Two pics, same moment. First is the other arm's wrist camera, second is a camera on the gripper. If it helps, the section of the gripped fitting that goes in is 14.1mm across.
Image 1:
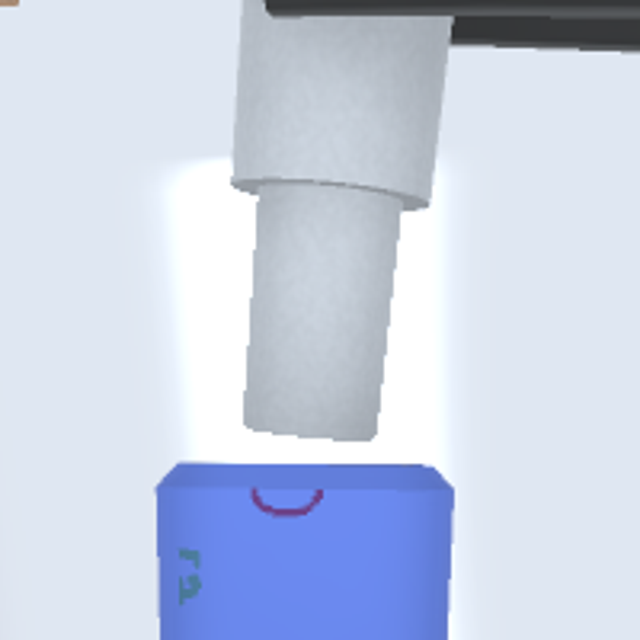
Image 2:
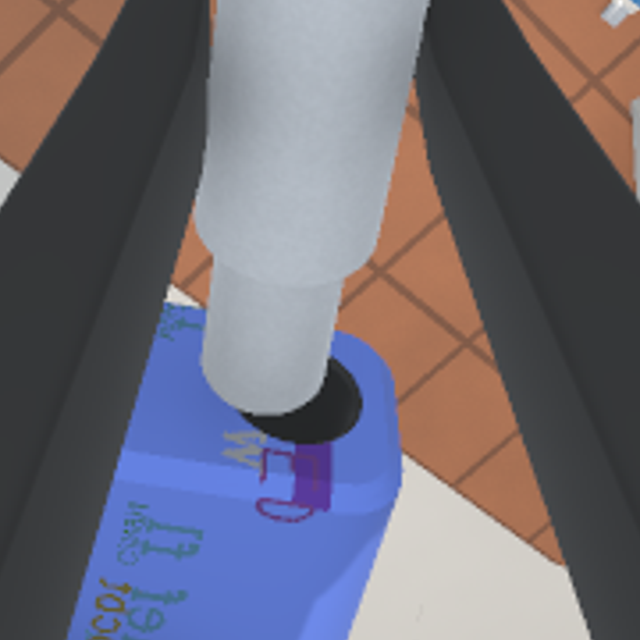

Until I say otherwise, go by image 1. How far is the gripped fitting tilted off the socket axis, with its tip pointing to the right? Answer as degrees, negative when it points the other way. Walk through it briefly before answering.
Tip at (309, 434)
30 mm back along its center line: (339, 101)
If it were straight, that would be at (313, 107)
The difference has a component of 25.7 px to the right
At about 10.54 px/mm, that's 25.7 / 10.54 = 2.4 mm
Its back end leans asin(2.4 / 30) = 5° that way, so its tip points to the left
So: -5
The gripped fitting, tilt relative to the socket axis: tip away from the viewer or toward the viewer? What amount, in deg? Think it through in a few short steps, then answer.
If it were straight, the gripped fitting would be seen about 91° from end-on
It's seen about 86° from end-on
Its back end leans 91 - 86 = 5° toward the viewer, so its tip points away from the viewer
So: Away, 5°
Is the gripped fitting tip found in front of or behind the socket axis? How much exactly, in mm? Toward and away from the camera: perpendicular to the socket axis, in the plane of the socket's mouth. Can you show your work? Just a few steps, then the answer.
Image 1: tip at (309, 434), socket at (308, 463)
Image 2: tip at (262, 366), socket at (295, 390)
Let g be the gap along the axis, d the offset away from image 1's camera, and s the offset to the right in image 1
s ≈ 0.0 mm
In image 1 it looks 2.9 mm out along the axis: 1.0 g = 2.9
In image 2 it looks -4.2 mm across the axis (right is positive): 0.97 d + 0.25 s = -4.2
Solving: g = 2.9 mm, d = -4.3 mm
So: In front, 4.3 mm
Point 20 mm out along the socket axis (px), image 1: (310, 262)
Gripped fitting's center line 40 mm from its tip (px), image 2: (309, 78)
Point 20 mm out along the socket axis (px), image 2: (333, 253)
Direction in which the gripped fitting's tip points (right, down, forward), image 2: [-0.13, 0.85, 0.51]
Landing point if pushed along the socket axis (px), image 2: (257, 386)
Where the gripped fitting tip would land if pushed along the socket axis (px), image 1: (309, 463)
